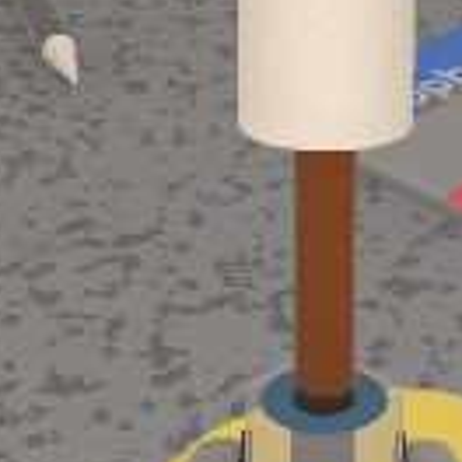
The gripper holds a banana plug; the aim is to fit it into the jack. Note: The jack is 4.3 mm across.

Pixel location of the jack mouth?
(323, 399)
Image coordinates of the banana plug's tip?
(324, 387)
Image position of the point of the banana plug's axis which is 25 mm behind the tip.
(325, 14)
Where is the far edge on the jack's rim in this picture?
(324, 382)
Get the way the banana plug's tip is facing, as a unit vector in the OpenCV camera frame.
[-0.01, 0.97, 0.23]
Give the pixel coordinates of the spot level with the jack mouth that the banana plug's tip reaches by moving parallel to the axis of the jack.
(324, 399)
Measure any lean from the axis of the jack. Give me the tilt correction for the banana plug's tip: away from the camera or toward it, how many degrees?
Away from the camera, 4°
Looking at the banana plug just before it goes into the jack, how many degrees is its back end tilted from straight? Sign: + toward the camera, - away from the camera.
-4°
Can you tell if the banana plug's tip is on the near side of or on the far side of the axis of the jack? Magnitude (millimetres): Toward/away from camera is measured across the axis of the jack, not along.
0.0 mm
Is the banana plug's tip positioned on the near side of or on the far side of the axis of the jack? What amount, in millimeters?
0.0 mm
